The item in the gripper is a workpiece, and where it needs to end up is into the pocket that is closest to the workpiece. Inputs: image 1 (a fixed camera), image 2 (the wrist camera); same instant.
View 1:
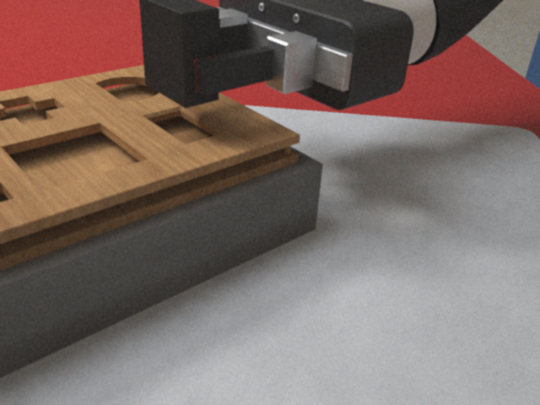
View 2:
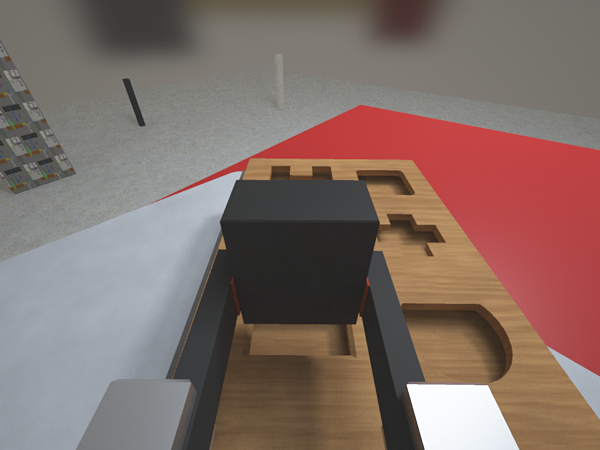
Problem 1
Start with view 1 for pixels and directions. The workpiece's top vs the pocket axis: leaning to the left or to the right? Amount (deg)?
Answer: 0°
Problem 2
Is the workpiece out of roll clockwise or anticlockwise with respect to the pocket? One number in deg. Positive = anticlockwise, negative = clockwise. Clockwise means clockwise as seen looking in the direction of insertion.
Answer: 0
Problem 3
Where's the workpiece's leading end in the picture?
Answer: (181, 92)
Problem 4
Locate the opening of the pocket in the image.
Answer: (183, 123)
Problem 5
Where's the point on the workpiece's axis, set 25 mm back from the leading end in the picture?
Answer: (179, 51)
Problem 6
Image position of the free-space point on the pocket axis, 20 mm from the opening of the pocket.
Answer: (181, 93)
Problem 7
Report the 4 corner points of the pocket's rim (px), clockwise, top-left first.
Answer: (146, 115), (180, 107), (221, 132), (186, 142)
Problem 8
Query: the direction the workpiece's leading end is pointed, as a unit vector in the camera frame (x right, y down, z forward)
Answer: [-0.05, 0.84, 0.53]
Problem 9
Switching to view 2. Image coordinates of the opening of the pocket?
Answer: (299, 326)
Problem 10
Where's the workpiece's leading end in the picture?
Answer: (300, 300)
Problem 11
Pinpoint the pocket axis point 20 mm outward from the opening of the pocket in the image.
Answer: (299, 301)
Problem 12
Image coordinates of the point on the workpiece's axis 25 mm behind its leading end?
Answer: (300, 259)
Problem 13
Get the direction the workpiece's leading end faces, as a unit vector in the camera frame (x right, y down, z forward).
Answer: [0.00, 0.78, 0.62]
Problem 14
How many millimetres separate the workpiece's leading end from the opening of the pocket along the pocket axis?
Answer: 20.4 mm
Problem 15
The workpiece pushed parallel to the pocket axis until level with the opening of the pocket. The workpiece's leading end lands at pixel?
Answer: (299, 325)
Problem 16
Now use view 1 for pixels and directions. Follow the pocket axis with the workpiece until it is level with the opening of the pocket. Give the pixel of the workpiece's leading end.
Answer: (182, 123)
